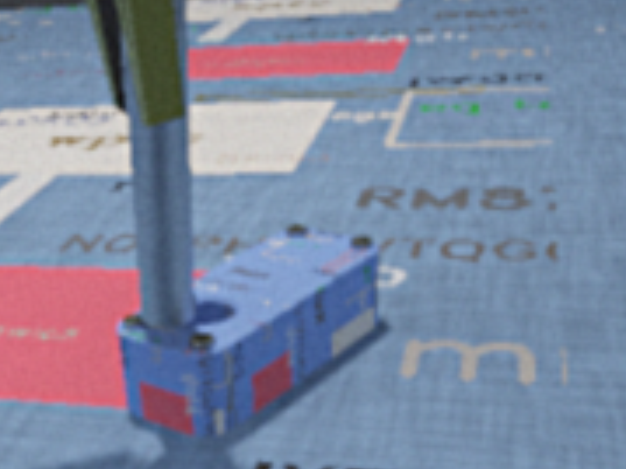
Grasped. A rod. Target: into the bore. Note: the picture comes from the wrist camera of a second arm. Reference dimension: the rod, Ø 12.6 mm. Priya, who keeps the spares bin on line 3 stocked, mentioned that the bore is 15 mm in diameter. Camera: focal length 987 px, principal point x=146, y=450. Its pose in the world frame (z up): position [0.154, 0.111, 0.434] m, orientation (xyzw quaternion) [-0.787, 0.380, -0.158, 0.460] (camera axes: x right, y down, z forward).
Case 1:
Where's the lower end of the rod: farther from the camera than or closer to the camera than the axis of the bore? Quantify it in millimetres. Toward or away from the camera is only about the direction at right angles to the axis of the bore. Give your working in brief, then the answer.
Lower end at x=167, y=313, bore at x=204, y=310
Gap along the axis ≈ 3.9 mm
Pushed straight in, it lands at x=169, y=328
Its miss has a component of 15.2 px closer to the camera
Scale that way ≈ 1.78 px/mm
Offset = 15.2 / 1.78 = 8.5 mm
Final answer: 8.5 mm closer
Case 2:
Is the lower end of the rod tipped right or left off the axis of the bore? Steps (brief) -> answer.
Lower end at x=167, y=313
30 mm back along its center line: x=162, y=190
If it were straight, that would be at x=155, y=184
The difference has a component of 6.3 px right
At about 4.73 px/mm, that's 6.3 / 4.73 = 1.3 mm
Its top leans asin(1.3 / 30) = 2° that way, so its lower end points left
Final answer: Left
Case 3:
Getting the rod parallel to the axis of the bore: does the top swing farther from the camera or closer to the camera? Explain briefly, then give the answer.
If it were straight, the rod would be seen about 66° from end-on
It's seen about 58° from end-on
Its top leans 66 - 58 = 8° closer to the camera, so its lower end points farther from the camera
Final answer: Farther
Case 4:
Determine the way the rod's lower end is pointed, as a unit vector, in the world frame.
[0.07, 0.12, -0.99]
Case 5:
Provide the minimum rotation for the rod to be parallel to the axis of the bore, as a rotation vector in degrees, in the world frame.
[-7, 4, 0]
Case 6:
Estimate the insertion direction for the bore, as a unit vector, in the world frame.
[0.00, 0.00, -1.00]
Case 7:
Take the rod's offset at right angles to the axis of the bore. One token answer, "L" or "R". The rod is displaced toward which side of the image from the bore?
L
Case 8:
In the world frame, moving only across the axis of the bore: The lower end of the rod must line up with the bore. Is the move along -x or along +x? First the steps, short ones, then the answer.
Move right ≈ 8.5 mm, along [0.67, -0.75, 0.00]
Move farther from the camera ≈ 8.5 mm, along [0.75, 0.67, 0.00]
x: 8.5 × 0.67 + 8.5 × 0.75 = 12.1 mm
Final answer: +x
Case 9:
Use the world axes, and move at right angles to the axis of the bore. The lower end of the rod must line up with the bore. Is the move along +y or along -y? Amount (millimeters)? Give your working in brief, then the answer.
Move right ≈ 8.5 mm, along [0.67, -0.75, 0.00]
Move farther from the camera ≈ 8.5 mm, along [0.75, 0.67, 0.00]
y: 8.5 × -0.75 + 8.5 × 0.67 = -0.7 mm
Final answer: 0.7 mm -y
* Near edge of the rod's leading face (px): x=168, y=328
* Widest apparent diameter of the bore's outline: 63 px
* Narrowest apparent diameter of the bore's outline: 26 px
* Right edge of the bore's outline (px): x=235, y=307
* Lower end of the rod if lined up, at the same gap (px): x=202, y=295
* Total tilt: 8°
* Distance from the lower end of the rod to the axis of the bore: 12.0 mm
